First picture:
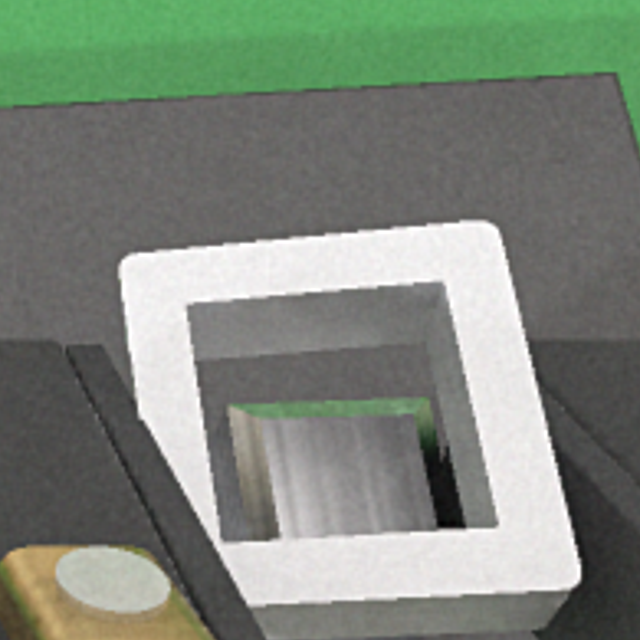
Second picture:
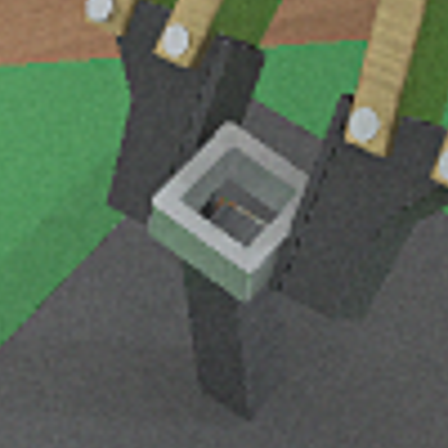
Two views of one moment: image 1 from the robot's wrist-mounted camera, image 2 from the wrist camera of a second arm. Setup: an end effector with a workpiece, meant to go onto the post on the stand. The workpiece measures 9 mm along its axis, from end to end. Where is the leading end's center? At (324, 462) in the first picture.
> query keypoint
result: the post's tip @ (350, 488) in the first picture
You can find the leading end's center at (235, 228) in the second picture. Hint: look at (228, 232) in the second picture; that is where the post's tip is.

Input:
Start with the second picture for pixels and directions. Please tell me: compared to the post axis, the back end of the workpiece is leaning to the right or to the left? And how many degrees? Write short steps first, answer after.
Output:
Leading end at (235, 228)
10 mm back along its center line: (239, 192)
If it were straight, that would be at (231, 188)
The difference has a component of 7.8 px to the right
At about 6.92 px/mm, that's 7.8 / 6.92 = 1.1 mm
Its back end leans asin(1.1 / 10) = 6° that way, so its leading end points to the left
Answer: Right, 6 degrees

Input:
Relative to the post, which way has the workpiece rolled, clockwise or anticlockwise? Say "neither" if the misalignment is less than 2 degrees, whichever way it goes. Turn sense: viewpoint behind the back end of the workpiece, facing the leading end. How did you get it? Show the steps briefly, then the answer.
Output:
Across its leading end, its midline runs from (187, 193) to (284, 263)
Matched to the post, that would run from (187, 193) to (284, 263)
So it's rolled about 0°
Answer: neither

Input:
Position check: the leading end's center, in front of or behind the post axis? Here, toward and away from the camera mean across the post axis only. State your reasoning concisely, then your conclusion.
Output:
The second picture: leading end at (235, 228), post at (228, 232)
The first picture: leading end at (324, 462), post at (350, 488)
Let g be the gap along the axis, d the offset away from the second picture's camera, and s the offset to the right in the second picture
s ≈ 1.0 mm
In the second picture it looks 0.5 mm out along the axis: 0.58 g + 0.82 d = 0.5
In the first picture it looks -1.7 mm across the axis (right is positive): 0.99 d - 0.12 s = -1.7
Solving: g = 3.1 mm, d = -1.6 mm
Answer: In front

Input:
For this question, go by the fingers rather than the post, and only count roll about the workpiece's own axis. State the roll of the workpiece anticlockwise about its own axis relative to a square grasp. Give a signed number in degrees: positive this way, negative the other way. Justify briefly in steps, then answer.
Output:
Across its leading end, its midline runs from (187, 193) to (284, 263)
Square in the fingers, that would run from (186, 194) to (284, 263)
So it's rolled about 1° clockwise
Answer: -1

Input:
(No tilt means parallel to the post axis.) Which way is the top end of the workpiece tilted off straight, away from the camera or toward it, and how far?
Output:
Toward the camera, 5 degrees

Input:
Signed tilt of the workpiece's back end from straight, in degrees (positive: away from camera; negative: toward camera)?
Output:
-5°
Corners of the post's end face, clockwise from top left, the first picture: (260, 419), (413, 413), (444, 560), (285, 564)
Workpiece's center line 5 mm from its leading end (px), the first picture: (329, 434)
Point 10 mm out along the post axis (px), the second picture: (224, 193)
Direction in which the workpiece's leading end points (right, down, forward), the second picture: [-0.08, 0.39, 0.92]
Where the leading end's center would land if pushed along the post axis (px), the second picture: (236, 240)
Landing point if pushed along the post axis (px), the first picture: (313, 480)
